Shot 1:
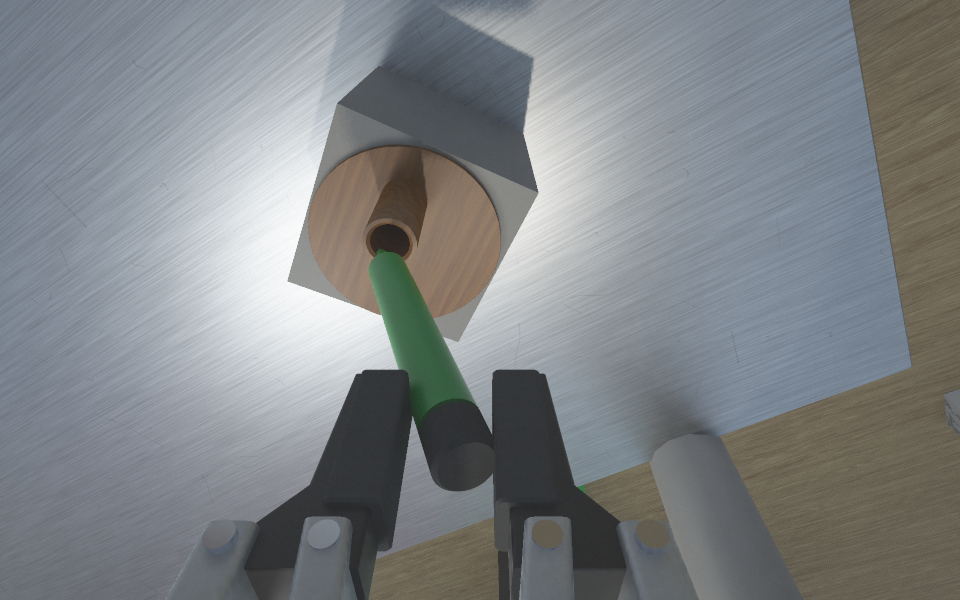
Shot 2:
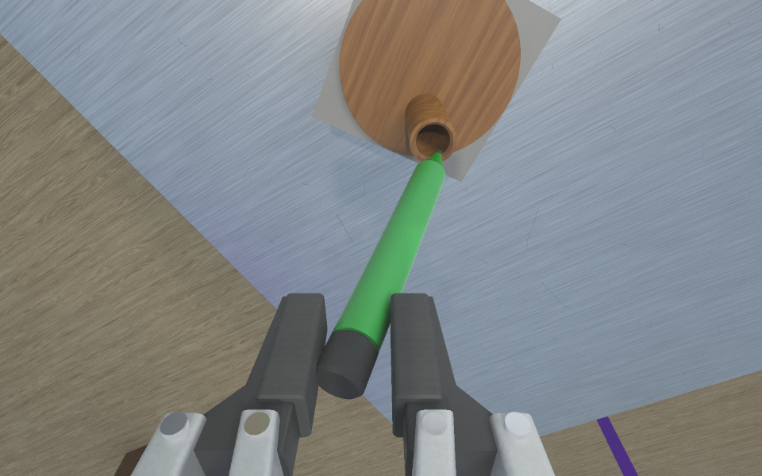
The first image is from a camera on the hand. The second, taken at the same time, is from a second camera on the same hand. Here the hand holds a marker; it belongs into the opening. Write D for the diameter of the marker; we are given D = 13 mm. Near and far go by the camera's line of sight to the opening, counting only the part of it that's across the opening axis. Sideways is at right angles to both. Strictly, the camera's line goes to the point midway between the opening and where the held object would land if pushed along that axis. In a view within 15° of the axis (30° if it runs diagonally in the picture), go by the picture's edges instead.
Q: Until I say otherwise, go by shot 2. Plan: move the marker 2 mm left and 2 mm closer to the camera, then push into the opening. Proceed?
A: Not yet. Swing the marker's rear end 19 degrees right, pivoting on its leading end. Then make that move, and slide it straight in.
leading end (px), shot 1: (379, 250)
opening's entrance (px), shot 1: (389, 243)
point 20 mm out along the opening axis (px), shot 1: (380, 268)
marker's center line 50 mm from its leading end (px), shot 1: (402, 305)
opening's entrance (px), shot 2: (433, 141)
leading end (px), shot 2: (440, 151)
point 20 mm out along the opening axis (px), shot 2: (438, 158)
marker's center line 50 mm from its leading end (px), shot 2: (411, 215)
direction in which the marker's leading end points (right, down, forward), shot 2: [0.31, -0.62, 0.72]
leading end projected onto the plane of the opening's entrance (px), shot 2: (438, 144)
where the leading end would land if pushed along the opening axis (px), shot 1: (383, 240)
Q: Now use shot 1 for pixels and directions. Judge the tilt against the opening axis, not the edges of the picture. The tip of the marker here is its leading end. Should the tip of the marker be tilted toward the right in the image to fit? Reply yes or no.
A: yes
